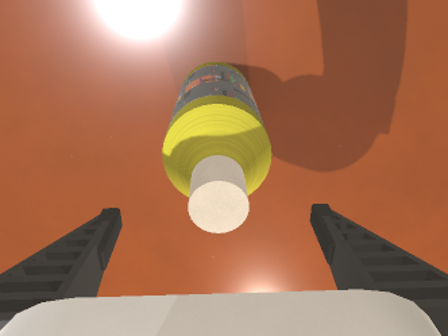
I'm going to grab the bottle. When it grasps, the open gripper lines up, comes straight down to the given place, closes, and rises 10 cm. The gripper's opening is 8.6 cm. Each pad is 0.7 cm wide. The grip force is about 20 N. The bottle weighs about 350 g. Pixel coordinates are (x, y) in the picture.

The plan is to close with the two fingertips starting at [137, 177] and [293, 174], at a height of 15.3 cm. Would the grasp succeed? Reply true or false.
true
